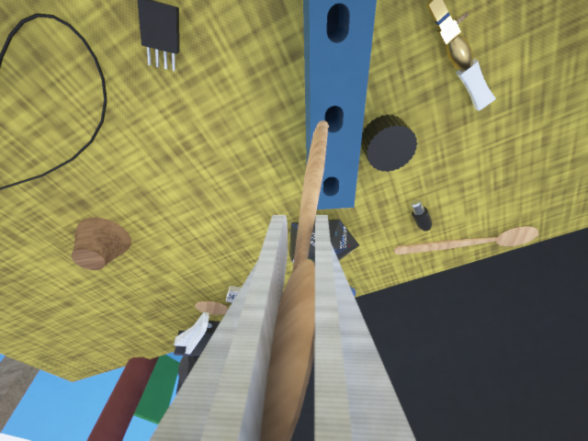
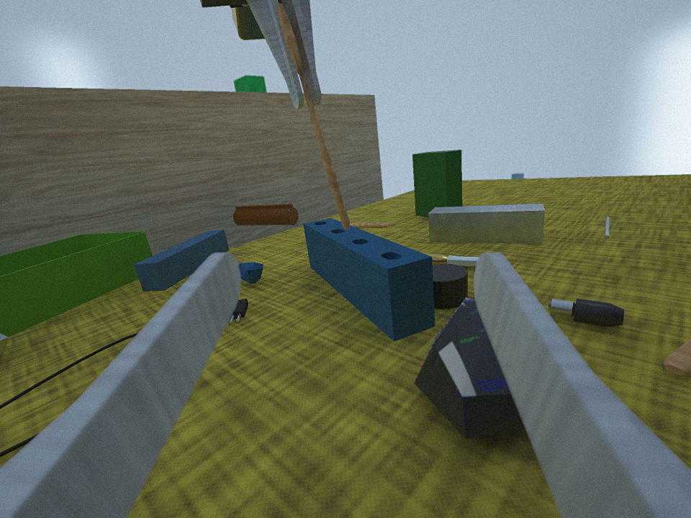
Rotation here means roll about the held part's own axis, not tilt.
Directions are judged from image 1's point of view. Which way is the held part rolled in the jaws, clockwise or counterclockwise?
clockwise
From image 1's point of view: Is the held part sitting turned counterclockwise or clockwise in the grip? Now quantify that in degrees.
25° clockwise
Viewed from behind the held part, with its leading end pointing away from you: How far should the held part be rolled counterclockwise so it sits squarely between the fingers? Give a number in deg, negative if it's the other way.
25
